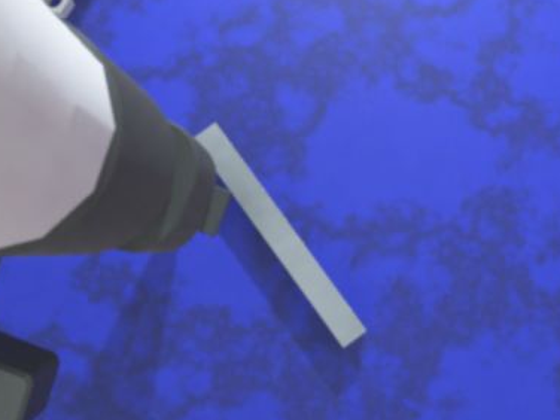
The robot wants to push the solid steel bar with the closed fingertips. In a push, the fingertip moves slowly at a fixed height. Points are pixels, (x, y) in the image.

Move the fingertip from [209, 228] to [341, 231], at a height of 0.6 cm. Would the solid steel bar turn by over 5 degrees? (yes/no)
yes
